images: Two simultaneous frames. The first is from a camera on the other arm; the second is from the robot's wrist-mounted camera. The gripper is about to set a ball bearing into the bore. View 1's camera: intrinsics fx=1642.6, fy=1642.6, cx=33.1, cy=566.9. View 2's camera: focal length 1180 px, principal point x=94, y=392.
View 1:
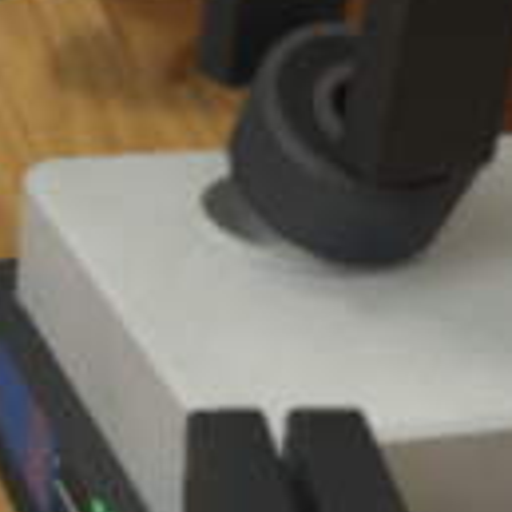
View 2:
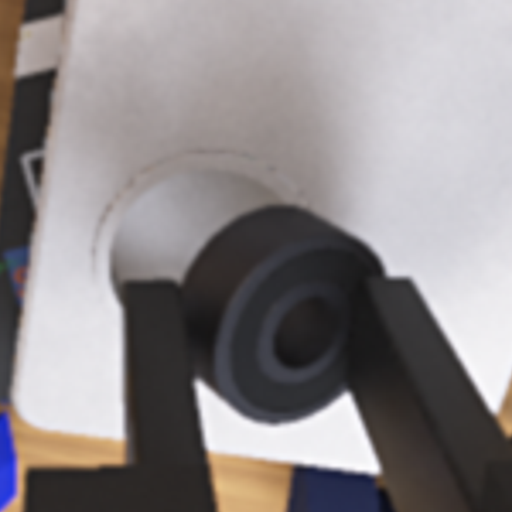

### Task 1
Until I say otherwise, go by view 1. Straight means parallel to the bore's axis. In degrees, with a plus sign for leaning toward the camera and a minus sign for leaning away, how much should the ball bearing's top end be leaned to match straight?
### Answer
-22°
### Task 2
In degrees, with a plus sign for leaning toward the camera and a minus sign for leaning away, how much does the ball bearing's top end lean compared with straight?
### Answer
+22°
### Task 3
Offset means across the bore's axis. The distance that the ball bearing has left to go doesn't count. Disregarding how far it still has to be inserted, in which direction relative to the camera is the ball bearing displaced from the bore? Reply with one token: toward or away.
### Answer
toward
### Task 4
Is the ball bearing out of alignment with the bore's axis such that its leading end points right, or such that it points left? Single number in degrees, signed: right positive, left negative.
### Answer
-15
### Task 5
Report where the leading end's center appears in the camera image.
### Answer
x=337, y=175
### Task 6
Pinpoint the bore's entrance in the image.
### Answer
x=312, y=211
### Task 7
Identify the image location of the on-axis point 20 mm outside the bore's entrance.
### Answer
x=336, y=68
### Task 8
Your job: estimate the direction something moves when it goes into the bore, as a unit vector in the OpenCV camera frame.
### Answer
[-0.06, 0.81, 0.58]
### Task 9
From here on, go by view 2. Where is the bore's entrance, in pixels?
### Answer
x=206, y=264
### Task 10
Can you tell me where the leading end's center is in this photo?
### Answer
x=259, y=300
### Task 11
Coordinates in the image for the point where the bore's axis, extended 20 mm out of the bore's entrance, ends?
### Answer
x=219, y=319
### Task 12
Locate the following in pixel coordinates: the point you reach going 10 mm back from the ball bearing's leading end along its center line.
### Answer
x=298, y=327
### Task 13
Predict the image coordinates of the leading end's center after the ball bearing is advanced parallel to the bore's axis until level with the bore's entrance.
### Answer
x=253, y=278
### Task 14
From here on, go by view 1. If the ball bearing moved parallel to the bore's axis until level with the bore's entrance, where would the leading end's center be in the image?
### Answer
x=327, y=234
